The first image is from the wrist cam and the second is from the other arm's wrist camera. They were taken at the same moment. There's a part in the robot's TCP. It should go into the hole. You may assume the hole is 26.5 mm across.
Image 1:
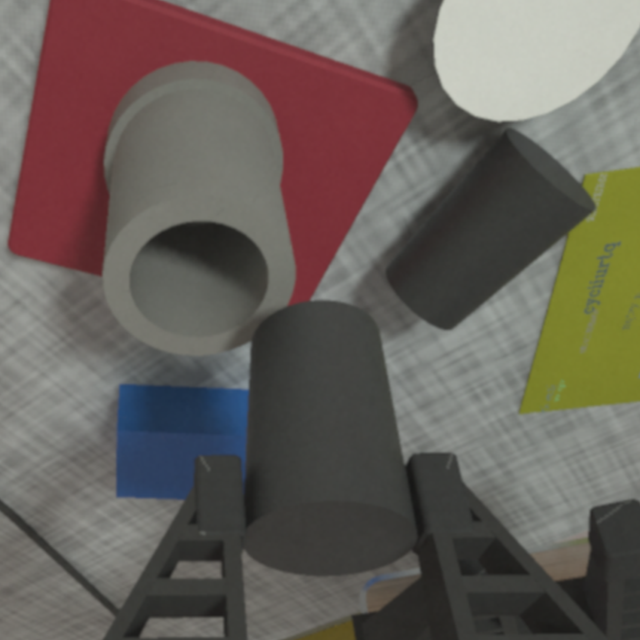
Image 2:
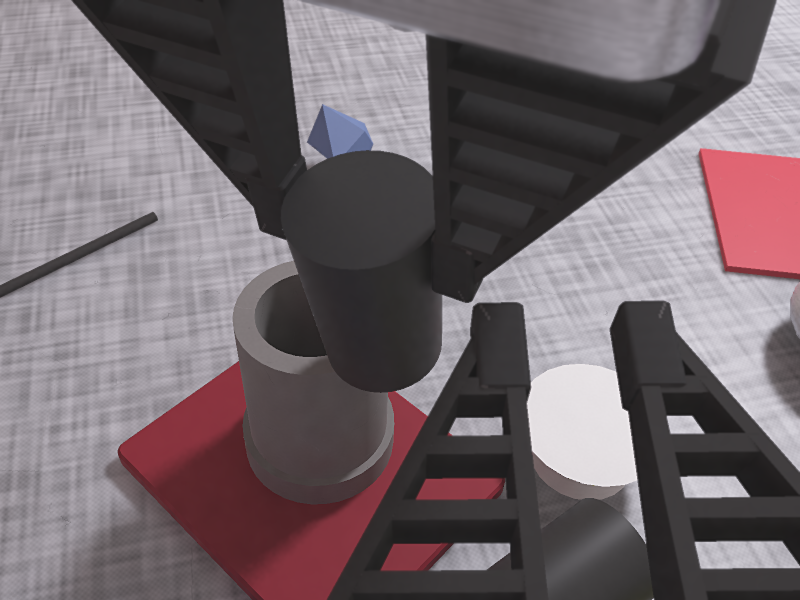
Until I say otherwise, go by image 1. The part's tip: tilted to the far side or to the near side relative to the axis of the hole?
near side
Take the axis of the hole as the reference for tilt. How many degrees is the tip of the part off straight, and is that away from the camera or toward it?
8.2°, toward the camera
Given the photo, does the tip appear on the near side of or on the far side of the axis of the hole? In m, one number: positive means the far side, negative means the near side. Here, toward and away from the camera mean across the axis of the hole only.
0.0116
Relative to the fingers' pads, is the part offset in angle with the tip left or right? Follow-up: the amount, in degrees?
right, 3.3°
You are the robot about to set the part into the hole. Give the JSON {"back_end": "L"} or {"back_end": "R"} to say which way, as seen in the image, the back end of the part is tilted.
{"back_end": "L"}
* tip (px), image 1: (314, 345)
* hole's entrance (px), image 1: (198, 283)
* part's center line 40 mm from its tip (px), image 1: (327, 535)
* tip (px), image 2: (384, 342)
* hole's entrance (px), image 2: (312, 312)
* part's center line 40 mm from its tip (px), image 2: (362, 210)
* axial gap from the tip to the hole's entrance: 0.0090 m
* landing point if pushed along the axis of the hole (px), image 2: (383, 369)
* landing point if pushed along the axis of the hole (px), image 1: (308, 314)
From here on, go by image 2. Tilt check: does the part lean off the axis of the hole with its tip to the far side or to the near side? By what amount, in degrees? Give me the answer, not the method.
far side, 6.3°
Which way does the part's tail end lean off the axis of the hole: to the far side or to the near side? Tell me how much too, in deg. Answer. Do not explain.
near side, 6.3°
